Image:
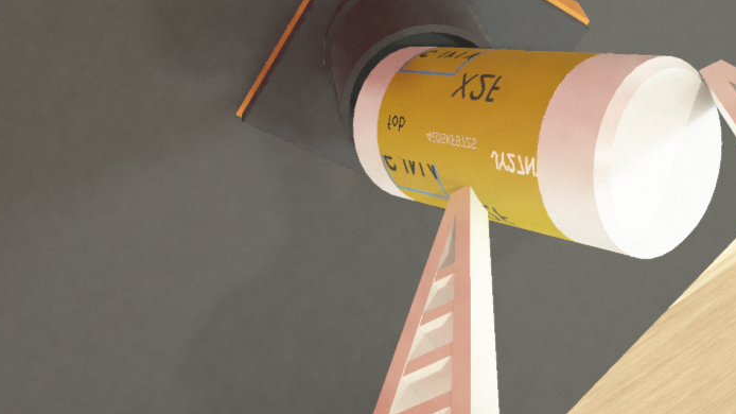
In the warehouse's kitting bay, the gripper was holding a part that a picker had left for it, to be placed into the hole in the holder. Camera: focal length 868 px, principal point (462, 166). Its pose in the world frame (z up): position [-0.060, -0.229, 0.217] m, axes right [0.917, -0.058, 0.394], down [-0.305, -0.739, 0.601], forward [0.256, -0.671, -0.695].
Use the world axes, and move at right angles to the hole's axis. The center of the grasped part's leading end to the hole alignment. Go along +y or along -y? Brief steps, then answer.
Move right ≈ 5.3 mm, along [0.97, 0.18, 0.15]
Move to the far side ≈ 2.5 mm, along [0.15, -0.97, 0.18]
y: 5.3 × 0.18 + 2.5 × -0.97 = -1.5 mm
Final answer: -y

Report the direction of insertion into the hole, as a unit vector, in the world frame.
[0.18, -0.15, -0.97]

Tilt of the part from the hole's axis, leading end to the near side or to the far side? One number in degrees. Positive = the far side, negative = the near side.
10

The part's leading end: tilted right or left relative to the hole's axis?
left

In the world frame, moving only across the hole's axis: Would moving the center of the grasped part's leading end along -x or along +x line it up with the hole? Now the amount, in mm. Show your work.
Move right ≈ 5.3 mm, along [0.97, 0.18, 0.15]
Move to the far side ≈ 2.5 mm, along [0.15, -0.97, 0.18]
x: 5.3 × 0.97 + 2.5 × 0.15 = 5.5 mm
Final answer: 5.5 mm +x

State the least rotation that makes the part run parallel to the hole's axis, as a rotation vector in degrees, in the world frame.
[14, -31, 7]

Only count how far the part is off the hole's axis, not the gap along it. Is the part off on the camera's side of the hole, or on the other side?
the camera's side

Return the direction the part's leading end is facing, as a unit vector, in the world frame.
[-0.37, -0.37, -0.85]

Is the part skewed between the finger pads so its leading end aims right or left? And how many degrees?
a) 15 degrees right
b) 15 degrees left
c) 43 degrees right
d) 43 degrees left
d
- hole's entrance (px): (427, 104)
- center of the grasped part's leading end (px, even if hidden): (411, 122)
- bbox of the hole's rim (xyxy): [350, 32, 502, 170]
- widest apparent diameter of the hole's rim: 155 px
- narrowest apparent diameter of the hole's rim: 135 px
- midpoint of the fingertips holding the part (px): (588, 143)
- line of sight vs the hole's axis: 30 degrees
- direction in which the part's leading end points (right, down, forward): [-0.65, -0.13, 0.75]
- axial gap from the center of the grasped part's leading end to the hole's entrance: 10.0 mm
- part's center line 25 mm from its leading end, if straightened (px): (429, 175)
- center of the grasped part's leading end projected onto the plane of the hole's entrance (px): (405, 103)
